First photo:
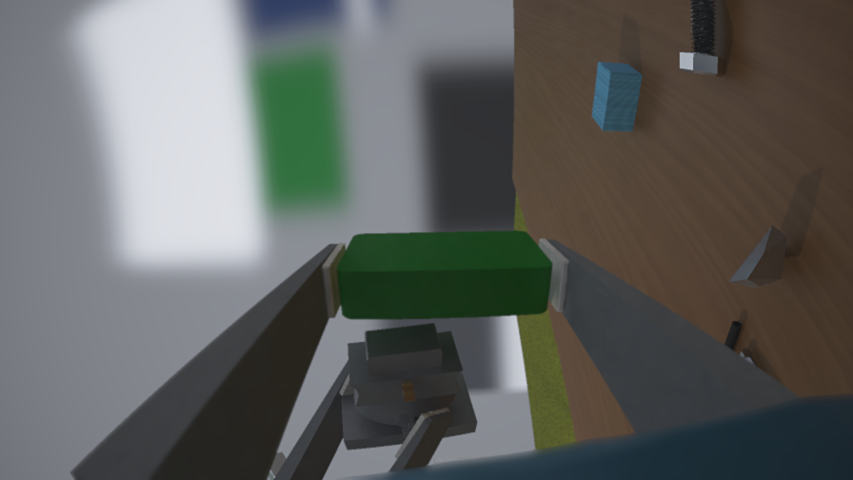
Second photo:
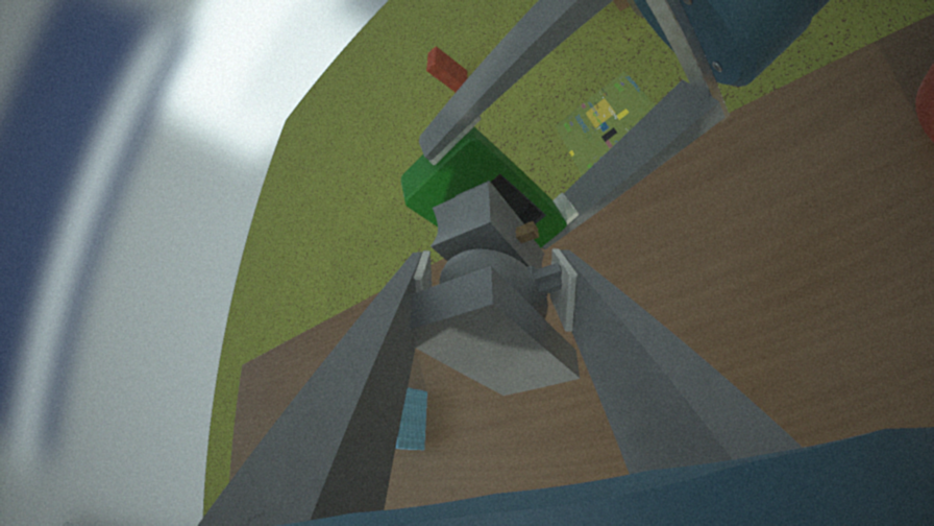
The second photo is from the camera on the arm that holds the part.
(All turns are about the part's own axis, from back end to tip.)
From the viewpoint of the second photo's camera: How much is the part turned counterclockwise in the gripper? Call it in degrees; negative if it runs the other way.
31.2
